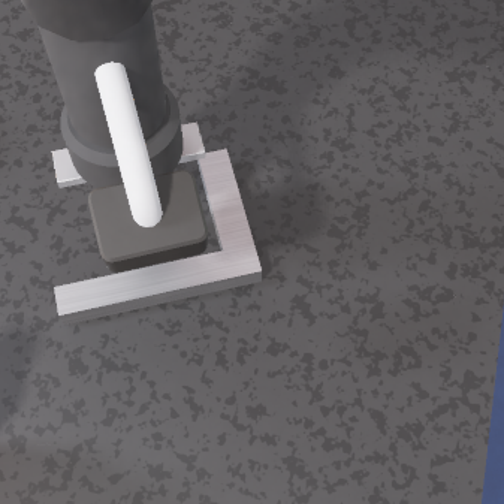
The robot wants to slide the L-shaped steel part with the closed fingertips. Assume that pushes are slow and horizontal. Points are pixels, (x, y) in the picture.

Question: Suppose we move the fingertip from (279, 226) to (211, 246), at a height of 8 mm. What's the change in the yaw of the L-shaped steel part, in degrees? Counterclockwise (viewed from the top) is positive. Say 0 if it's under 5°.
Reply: 0
